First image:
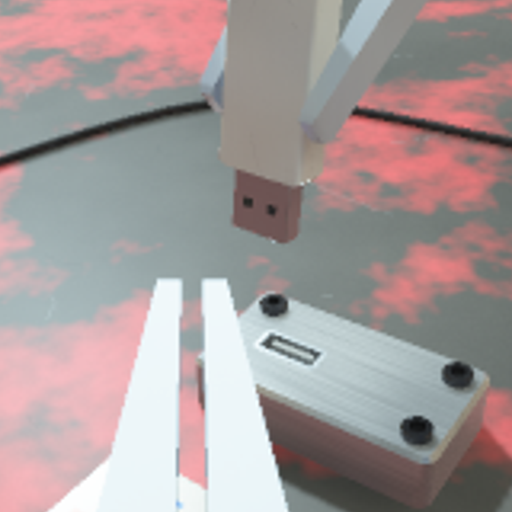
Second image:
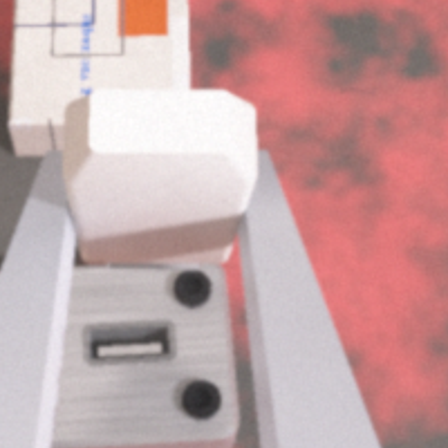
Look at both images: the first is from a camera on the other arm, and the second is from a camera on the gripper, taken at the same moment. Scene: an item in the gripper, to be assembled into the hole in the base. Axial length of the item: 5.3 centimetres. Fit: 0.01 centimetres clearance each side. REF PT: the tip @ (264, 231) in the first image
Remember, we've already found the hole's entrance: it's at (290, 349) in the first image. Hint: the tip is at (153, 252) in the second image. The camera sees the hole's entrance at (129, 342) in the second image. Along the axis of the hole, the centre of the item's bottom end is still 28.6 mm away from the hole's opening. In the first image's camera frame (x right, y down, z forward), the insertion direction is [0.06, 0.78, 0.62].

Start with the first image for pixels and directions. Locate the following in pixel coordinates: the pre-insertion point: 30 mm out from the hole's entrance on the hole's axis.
(291, 224)

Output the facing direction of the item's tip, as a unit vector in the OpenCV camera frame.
[-0.04, 0.86, 0.51]

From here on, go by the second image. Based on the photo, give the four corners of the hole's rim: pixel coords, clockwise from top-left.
(88, 330), (168, 325), (170, 355), (89, 359)

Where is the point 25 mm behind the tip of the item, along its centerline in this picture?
(156, 203)

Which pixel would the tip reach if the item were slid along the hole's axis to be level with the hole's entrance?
(154, 323)

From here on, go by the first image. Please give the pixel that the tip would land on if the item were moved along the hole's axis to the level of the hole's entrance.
(266, 350)

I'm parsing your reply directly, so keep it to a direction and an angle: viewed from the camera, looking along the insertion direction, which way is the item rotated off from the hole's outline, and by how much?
clockwise 3°

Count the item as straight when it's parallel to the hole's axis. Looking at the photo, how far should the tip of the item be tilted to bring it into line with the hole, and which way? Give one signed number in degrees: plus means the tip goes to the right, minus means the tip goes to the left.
5°

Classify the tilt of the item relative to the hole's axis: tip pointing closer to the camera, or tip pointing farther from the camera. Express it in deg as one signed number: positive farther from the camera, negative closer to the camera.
-8

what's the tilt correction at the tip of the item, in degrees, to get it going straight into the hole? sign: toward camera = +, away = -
-8°

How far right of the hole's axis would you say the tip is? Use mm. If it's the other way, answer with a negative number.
-5

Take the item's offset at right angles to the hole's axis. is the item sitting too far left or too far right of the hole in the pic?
too far left

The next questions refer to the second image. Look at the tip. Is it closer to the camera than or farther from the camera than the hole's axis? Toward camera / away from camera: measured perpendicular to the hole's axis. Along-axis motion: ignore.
farther

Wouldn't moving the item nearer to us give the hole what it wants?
Yes
